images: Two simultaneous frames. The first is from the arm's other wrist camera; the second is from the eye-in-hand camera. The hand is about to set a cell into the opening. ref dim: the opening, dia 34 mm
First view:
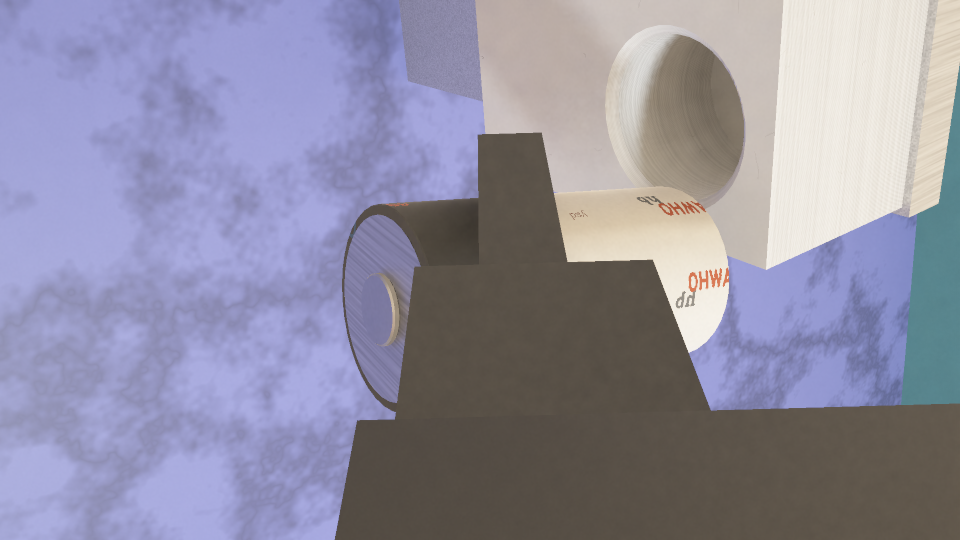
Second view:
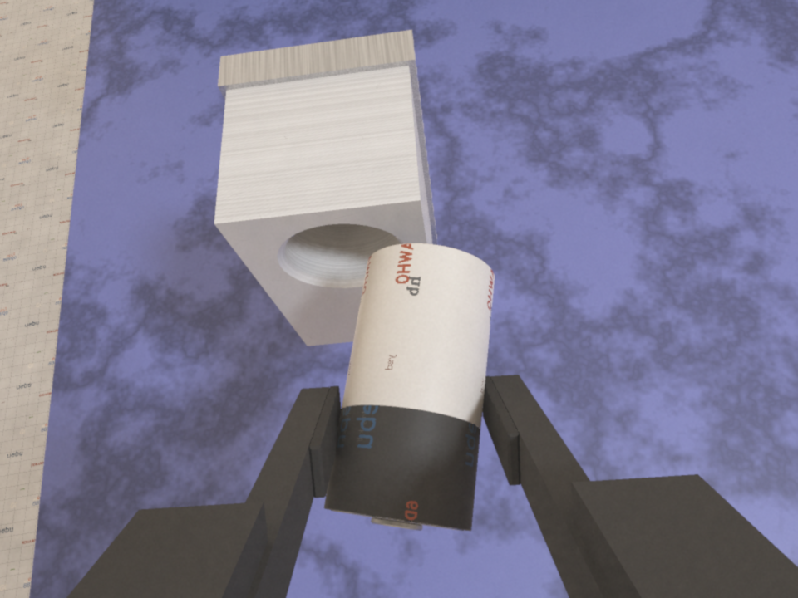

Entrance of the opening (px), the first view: x=669, y=121
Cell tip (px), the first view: x=664, y=271
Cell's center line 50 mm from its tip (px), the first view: x=444, y=300
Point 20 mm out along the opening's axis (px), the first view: x=595, y=144
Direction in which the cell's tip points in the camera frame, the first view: [0.84, -0.09, 0.54]
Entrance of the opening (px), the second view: x=343, y=259
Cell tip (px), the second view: x=430, y=271
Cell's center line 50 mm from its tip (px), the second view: x=403, y=470
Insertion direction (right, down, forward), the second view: [-0.06, -0.90, 0.42]
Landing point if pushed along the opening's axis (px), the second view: x=426, y=228
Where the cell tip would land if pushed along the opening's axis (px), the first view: x=710, y=251

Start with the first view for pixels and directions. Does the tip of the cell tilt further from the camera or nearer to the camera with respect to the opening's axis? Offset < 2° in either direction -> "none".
Further

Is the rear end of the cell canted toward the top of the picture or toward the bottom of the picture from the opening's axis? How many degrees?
Up, 11°
